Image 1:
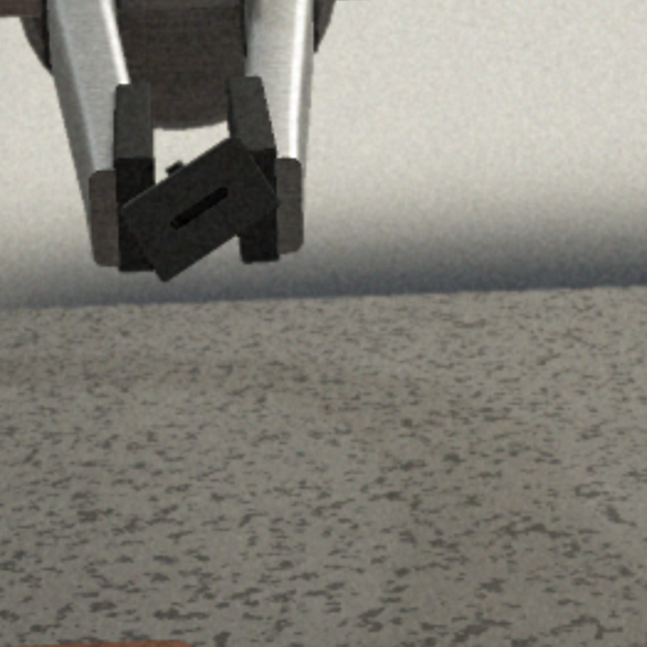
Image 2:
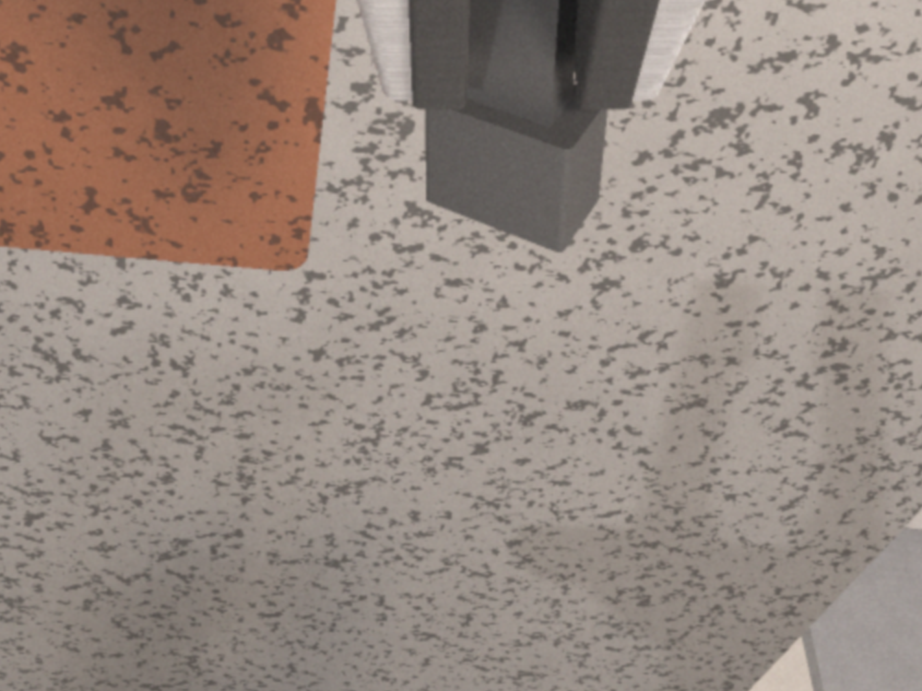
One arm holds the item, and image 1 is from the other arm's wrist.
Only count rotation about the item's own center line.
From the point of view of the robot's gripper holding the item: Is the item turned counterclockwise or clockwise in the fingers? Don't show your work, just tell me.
clockwise
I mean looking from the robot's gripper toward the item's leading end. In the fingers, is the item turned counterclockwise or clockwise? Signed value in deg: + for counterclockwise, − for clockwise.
-30
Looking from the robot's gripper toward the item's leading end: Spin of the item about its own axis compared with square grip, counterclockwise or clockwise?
clockwise
